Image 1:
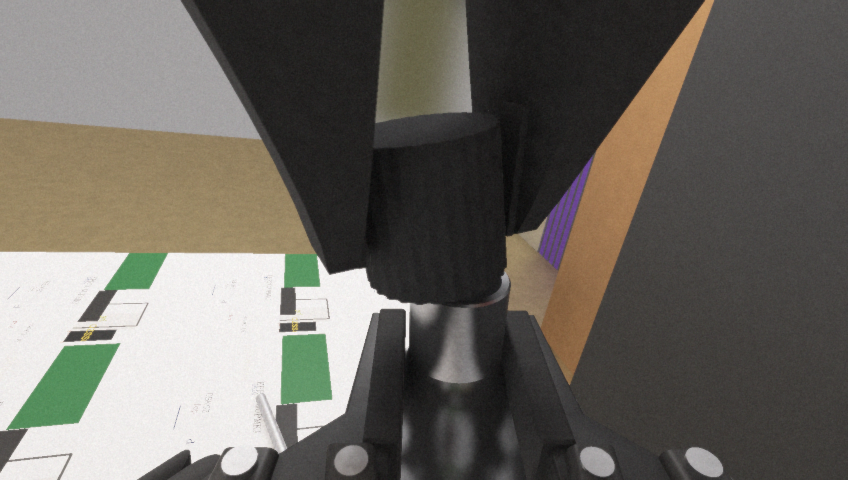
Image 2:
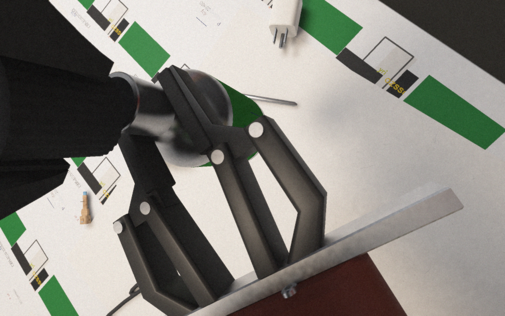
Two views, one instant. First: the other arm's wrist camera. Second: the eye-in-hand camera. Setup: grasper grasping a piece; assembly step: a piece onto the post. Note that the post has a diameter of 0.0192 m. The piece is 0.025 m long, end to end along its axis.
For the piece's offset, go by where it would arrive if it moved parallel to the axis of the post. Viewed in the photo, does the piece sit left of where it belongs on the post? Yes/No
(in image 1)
Yes
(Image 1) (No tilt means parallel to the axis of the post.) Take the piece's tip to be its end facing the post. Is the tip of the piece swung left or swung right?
It's swung right.
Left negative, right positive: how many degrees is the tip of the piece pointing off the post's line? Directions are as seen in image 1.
9°
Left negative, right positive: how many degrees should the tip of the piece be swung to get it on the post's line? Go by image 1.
-9°
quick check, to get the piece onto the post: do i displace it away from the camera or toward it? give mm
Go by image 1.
away from the camera, 2.9 mm
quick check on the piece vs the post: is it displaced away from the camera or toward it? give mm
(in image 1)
toward the camera, 2.9 mm
